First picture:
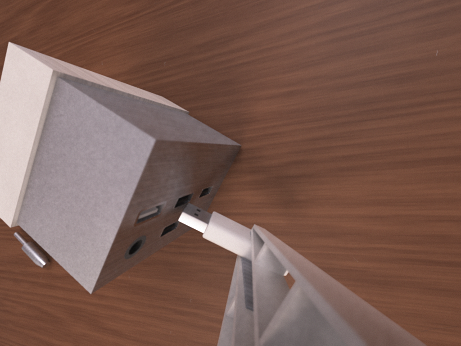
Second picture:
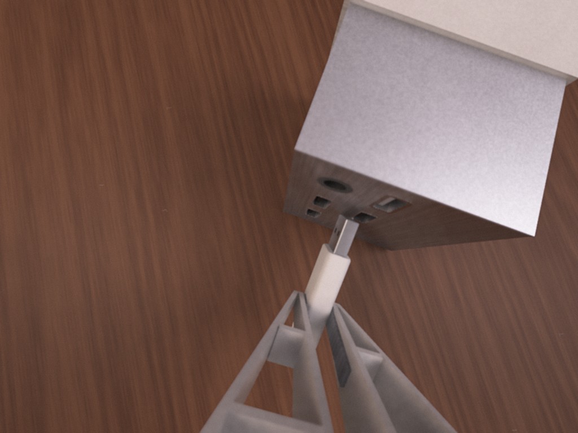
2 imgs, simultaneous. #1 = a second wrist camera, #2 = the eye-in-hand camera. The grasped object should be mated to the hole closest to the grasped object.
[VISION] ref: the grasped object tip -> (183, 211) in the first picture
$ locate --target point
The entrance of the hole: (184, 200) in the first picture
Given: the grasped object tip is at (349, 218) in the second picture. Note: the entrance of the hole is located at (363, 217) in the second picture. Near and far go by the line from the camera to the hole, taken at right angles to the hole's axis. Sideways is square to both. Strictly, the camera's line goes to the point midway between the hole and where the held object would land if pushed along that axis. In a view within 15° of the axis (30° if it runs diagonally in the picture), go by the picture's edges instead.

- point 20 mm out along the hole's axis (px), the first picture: (221, 226)
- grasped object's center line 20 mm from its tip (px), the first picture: (224, 231)
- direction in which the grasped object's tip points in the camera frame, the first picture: [-0.89, -0.45, -0.05]
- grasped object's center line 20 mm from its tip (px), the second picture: (328, 271)
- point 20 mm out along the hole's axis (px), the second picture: (345, 274)
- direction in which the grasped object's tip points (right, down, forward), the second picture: [0.33, -0.93, -0.14]
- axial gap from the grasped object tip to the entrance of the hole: 1.9 mm
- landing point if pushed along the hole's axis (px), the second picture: (350, 213)
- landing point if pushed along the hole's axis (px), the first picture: (180, 208)

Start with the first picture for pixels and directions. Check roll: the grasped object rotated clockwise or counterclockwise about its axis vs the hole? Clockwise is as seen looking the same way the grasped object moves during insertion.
clockwise

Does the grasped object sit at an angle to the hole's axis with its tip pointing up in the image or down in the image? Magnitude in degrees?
9° down

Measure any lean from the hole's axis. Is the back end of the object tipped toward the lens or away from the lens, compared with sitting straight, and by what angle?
Away from the lens, 15°

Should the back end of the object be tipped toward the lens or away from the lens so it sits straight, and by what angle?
Toward the lens, 15°

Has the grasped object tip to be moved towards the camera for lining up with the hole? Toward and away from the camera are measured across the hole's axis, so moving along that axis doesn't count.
yes

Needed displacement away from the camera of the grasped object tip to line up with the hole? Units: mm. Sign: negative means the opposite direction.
-2.2

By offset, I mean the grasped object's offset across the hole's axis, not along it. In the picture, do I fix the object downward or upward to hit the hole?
Fix it upward in the picture.

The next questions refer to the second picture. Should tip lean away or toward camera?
away

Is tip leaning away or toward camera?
toward

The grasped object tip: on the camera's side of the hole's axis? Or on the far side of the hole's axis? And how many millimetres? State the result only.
1.0 mm to the camera's side

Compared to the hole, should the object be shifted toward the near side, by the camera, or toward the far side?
Toward the far side, 1.0 mm.

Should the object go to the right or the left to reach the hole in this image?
The right

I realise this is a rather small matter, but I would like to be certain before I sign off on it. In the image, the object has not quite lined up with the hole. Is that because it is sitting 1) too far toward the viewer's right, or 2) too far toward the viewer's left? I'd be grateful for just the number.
2
